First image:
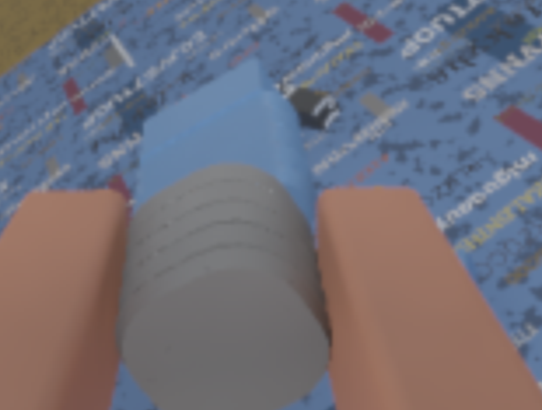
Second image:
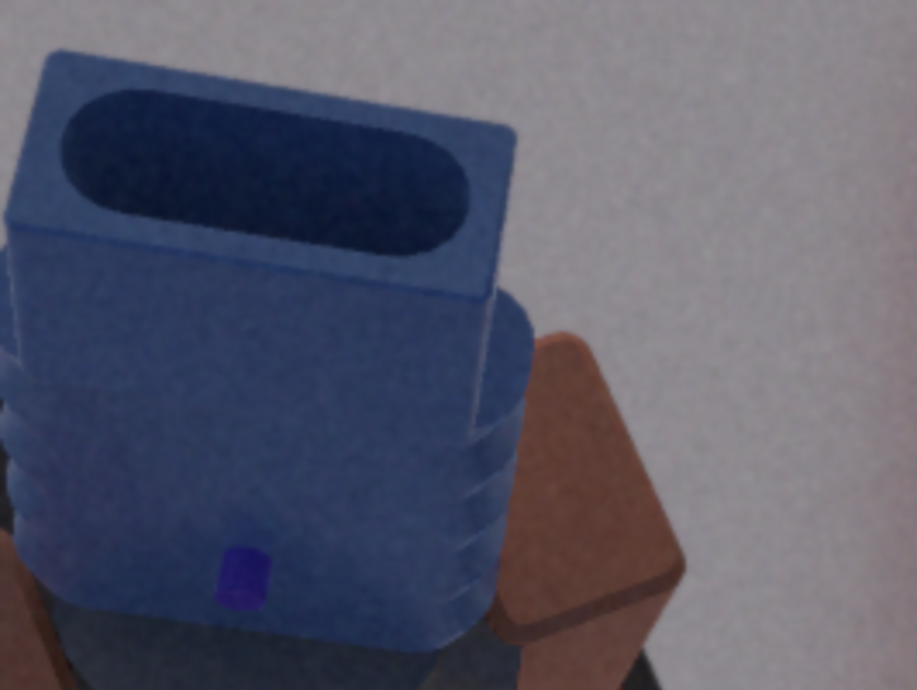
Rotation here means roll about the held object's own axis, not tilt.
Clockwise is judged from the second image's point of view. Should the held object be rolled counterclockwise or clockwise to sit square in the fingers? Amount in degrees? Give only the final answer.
counterclockwise, 31°
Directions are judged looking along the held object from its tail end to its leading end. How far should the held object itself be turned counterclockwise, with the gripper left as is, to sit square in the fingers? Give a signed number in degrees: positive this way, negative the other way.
-31
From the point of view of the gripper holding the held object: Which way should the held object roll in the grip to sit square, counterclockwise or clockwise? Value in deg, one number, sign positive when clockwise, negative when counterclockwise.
31
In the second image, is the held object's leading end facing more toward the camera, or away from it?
toward
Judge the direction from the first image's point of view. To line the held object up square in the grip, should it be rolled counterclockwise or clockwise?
clockwise
